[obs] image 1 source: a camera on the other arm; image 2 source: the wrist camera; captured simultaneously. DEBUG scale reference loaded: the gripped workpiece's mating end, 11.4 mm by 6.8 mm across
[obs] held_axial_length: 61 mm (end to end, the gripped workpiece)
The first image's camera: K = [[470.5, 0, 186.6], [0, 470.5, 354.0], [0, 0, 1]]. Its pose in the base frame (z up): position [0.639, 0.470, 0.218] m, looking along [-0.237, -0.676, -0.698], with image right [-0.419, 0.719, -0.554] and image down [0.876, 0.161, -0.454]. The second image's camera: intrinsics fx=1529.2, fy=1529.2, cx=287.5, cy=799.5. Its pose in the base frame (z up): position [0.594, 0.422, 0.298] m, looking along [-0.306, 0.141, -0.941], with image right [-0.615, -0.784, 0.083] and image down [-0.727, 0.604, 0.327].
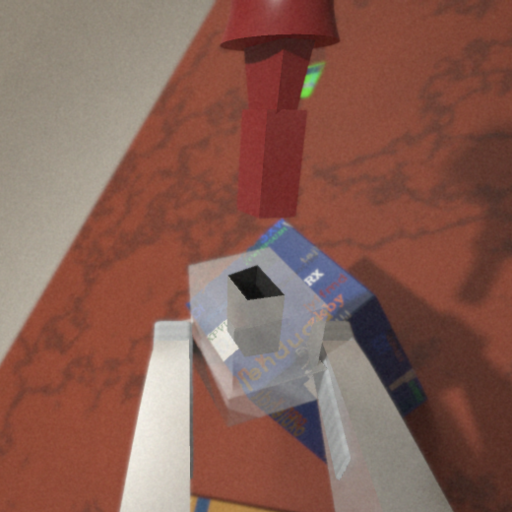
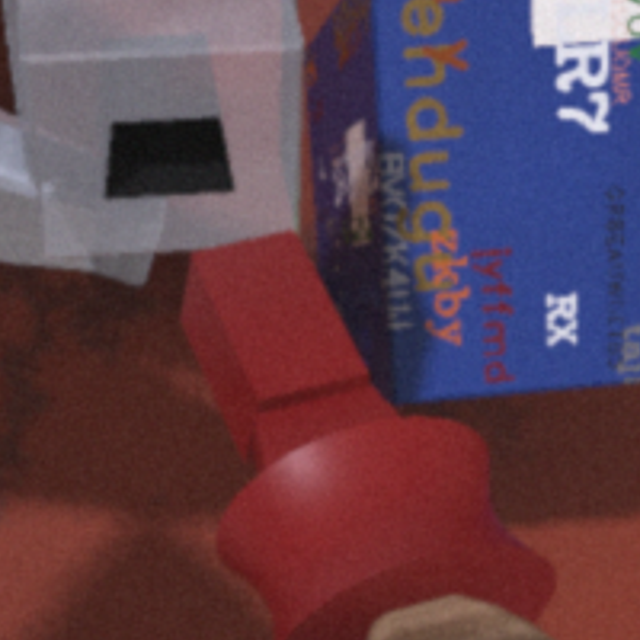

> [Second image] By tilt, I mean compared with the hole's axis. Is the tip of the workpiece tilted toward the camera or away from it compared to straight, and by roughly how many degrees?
Toward the camera, 9°

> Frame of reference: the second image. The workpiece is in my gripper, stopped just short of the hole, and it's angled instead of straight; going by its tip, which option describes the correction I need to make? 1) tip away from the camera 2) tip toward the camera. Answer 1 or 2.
1

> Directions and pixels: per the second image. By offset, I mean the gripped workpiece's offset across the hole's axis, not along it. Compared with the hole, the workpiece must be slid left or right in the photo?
Left

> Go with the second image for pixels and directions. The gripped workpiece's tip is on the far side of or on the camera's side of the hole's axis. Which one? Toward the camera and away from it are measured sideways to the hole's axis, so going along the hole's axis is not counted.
far side

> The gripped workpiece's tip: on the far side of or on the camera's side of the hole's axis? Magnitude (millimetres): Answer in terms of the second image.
far side, 4.4 mm

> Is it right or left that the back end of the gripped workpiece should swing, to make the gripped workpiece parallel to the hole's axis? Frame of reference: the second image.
left

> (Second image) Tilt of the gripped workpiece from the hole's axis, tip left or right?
left

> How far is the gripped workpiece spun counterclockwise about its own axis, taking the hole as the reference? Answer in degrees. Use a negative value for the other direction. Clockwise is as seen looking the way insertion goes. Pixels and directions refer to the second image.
1
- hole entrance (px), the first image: (254, 283)
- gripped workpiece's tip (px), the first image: (263, 213)
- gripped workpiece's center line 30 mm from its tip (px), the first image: (279, 18)
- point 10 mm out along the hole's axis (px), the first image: (256, 236)
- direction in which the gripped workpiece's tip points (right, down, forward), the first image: [-0.01, 0.89, 0.46]
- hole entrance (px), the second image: (168, 158)
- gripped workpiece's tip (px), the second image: (241, 271)
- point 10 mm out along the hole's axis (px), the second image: (177, 224)
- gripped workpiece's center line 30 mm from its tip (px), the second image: (371, 539)
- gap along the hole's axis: 11.4 mm
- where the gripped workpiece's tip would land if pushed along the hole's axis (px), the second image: (228, 195)
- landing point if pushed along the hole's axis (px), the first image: (260, 266)
